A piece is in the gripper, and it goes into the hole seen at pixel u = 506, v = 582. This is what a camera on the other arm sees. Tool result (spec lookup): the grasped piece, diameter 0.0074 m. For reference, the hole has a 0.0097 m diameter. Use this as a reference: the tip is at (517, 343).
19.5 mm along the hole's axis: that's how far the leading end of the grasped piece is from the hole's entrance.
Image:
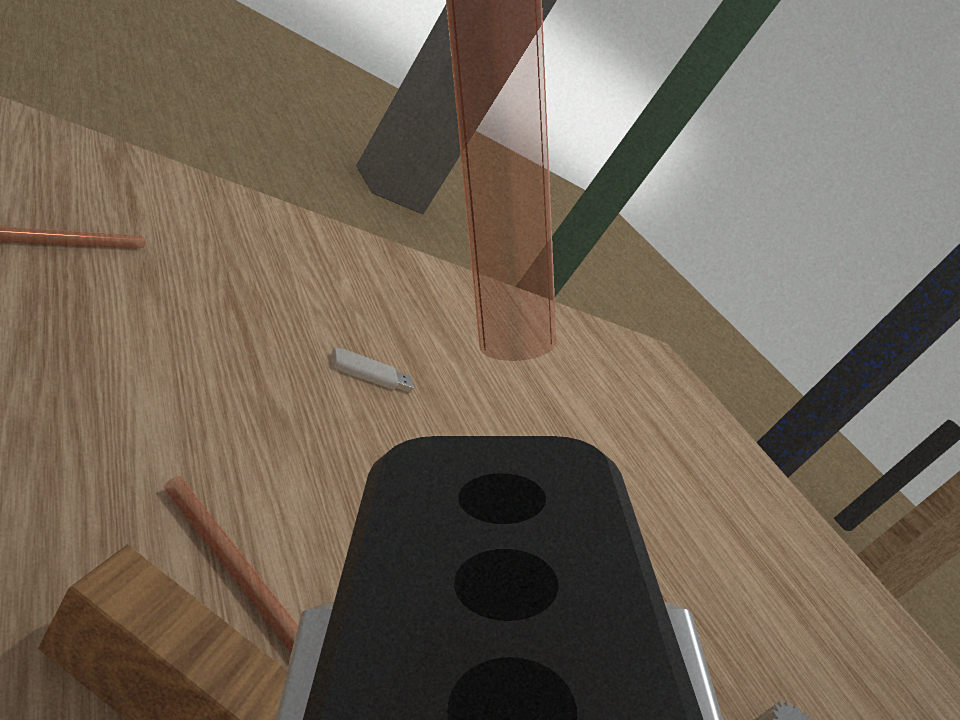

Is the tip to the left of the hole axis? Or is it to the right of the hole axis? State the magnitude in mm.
right, 0.6 mm
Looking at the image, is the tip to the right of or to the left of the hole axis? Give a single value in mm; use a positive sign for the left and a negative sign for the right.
-0.6
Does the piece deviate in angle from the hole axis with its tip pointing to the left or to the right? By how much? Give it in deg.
right, 5°
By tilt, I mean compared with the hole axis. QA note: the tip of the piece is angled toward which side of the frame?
Right
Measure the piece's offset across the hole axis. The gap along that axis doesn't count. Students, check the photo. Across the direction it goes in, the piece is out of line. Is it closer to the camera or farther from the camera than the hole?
Farther
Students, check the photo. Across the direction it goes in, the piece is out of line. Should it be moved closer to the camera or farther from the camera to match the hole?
Closer
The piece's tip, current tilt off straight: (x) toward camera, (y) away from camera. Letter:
y
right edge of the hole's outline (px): (558, 584)
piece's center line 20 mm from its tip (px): (502, 126)
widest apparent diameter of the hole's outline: 104 px
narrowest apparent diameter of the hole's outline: 72 px
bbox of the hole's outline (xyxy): [454, 549, 558, 620]
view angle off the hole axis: 49°
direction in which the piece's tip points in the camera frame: [0.09, 0.89, 0.44]
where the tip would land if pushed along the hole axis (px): (513, 511)
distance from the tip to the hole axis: 11.1 mm
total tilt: 5°
